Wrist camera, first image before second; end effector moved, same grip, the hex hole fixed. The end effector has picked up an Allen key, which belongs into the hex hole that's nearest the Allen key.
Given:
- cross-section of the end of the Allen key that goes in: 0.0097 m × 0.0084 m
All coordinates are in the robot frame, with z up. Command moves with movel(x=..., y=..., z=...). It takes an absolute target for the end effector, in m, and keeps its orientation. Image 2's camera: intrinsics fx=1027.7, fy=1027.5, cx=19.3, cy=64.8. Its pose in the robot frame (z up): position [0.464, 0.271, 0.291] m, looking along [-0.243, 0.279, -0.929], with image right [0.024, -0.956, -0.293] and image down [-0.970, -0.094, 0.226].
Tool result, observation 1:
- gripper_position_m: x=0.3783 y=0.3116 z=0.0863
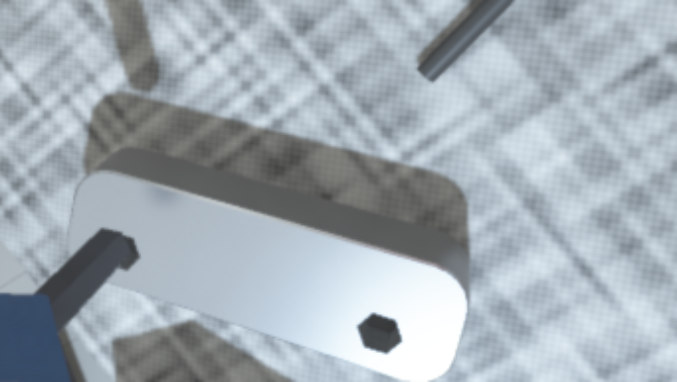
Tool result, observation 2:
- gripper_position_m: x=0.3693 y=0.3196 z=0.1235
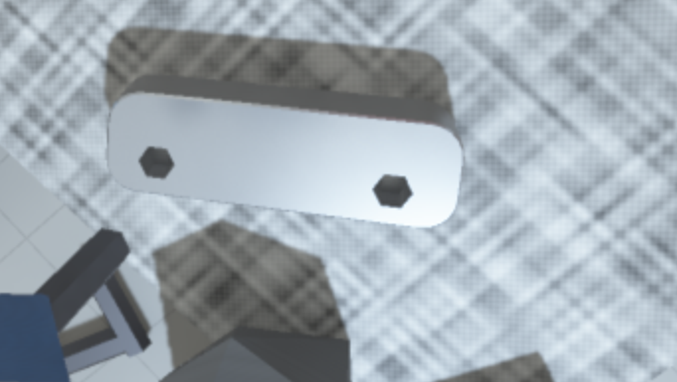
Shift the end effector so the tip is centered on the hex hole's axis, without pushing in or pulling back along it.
movel(x=0.3693, y=0.3196, z=0.1235)
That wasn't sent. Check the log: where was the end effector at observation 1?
x=0.3783 y=0.3116 z=0.0863
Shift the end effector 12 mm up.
movel(x=0.3693, y=0.3196, z=0.1355)
